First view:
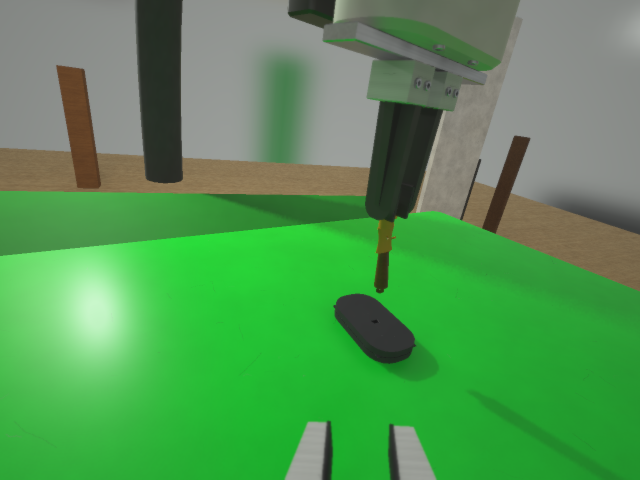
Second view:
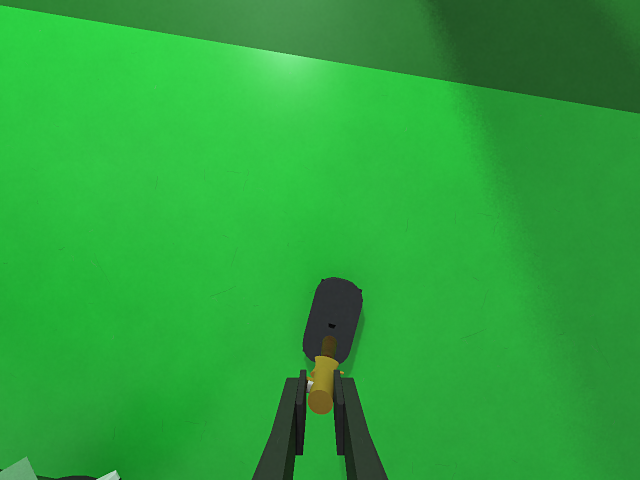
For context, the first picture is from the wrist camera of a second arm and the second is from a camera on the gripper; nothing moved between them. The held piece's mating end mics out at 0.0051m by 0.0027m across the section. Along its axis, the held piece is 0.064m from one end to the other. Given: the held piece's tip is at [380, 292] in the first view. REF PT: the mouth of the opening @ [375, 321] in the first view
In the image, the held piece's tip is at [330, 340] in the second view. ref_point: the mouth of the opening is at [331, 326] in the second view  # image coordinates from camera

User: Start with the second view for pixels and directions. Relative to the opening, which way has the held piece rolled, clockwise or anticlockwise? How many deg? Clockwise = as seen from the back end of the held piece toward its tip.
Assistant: Unclear from this view: somewhere between 7° clockwise and 27° anticlockwise. I'd look again from closer, or from another side.

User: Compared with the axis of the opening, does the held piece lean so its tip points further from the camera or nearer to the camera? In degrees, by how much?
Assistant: 5° further

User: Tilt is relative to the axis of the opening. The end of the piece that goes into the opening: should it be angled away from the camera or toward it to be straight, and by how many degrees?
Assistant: Toward the camera, 5°

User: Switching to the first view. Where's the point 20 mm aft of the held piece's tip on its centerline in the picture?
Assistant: [382, 265]

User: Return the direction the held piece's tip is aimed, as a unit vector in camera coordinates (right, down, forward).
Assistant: [0.00, 0.92, 0.40]

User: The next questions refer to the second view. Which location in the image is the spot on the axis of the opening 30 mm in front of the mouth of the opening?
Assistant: [334, 344]

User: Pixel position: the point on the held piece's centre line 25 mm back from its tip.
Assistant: [327, 357]

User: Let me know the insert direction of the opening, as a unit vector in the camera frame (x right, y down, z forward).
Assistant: [0.00, 0.00, 1.00]

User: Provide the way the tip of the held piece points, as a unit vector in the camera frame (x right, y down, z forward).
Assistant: [0.10, 0.08, 0.99]

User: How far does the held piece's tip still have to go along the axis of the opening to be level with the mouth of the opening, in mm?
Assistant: 24.6 mm

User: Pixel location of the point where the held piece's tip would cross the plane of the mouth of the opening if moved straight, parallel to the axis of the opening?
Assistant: [328, 326]

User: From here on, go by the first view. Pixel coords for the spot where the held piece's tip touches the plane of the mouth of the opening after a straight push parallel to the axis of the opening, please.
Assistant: [373, 322]

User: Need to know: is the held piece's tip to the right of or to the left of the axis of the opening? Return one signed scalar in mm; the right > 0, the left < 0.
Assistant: -1.4

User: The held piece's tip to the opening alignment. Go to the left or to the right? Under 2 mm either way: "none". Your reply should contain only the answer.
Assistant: none
